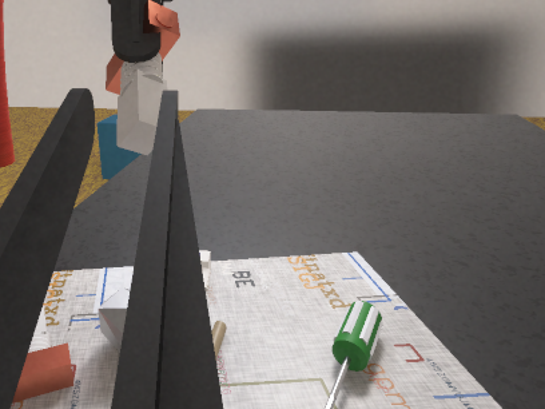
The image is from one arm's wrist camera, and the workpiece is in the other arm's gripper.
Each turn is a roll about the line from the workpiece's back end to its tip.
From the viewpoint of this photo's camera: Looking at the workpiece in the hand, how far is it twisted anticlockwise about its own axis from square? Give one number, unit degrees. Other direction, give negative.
-32
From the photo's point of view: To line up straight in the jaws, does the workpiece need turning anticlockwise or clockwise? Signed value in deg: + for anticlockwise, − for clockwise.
32
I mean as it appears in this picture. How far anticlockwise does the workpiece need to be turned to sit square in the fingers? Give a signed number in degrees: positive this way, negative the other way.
32
